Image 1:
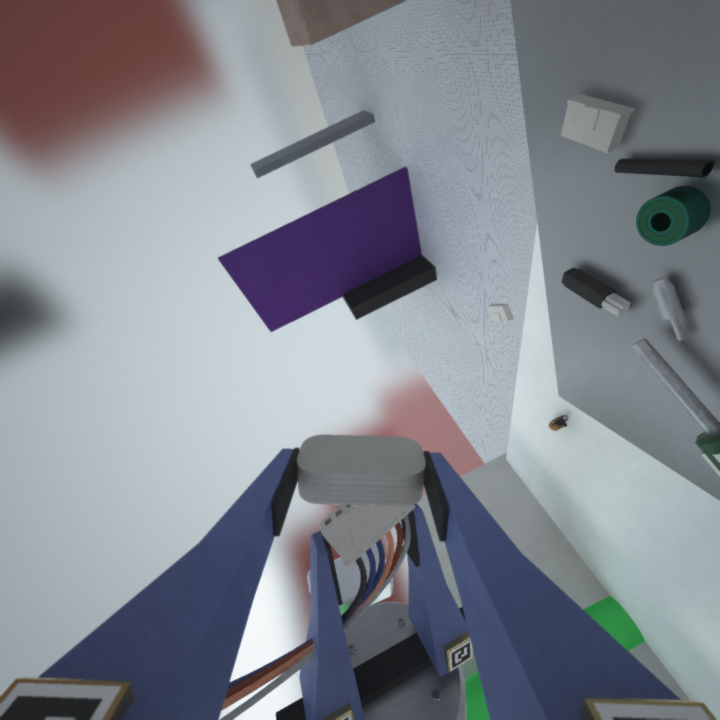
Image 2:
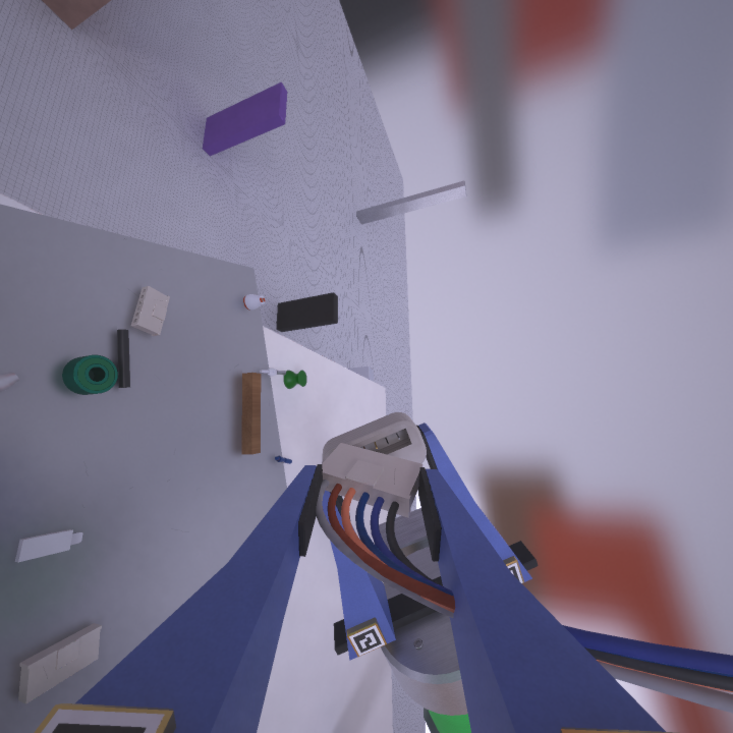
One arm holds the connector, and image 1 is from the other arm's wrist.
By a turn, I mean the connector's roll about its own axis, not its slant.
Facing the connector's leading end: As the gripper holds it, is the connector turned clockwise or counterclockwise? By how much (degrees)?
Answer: 2 deg clockwise
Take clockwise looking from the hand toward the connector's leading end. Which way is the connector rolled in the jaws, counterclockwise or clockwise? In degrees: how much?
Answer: 2 deg counterclockwise
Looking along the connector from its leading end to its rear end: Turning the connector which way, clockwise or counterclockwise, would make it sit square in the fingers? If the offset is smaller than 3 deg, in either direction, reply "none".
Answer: none
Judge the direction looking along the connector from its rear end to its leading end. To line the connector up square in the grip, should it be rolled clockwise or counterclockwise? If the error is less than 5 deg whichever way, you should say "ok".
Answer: ok
